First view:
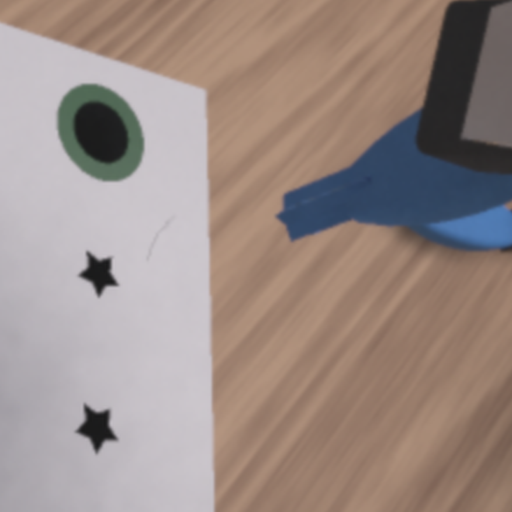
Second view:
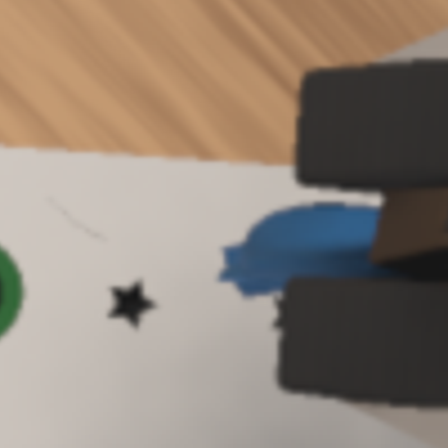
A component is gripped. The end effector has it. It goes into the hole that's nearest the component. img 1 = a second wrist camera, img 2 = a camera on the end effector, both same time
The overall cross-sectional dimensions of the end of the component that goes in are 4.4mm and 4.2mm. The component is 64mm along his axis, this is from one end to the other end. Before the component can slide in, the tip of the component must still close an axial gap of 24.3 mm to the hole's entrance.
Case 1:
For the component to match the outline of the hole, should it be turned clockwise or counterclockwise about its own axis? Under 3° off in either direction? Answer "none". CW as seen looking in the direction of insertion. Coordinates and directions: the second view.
counterclockwise
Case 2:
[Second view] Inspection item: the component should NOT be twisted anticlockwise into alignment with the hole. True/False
False
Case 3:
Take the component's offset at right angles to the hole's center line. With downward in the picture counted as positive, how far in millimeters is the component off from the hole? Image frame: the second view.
-4 mm
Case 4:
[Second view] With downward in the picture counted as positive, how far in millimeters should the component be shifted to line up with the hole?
+4 mm
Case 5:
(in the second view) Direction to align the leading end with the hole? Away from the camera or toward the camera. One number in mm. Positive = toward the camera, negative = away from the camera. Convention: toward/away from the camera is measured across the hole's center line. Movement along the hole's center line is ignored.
1
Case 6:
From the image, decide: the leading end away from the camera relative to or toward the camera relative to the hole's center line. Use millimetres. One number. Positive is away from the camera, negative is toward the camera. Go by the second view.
1
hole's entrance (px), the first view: (99, 273)
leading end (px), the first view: (292, 219)
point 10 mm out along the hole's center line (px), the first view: (159, 244)
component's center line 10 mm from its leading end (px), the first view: (382, 183)
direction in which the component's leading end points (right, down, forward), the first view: [-0.55, 0.31, 0.78]
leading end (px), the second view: (240, 269)
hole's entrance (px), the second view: (130, 303)
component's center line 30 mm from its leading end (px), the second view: (419, 236)
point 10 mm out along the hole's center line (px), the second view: (164, 307)
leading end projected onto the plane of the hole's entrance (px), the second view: (146, 266)
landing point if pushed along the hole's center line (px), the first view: (128, 292)
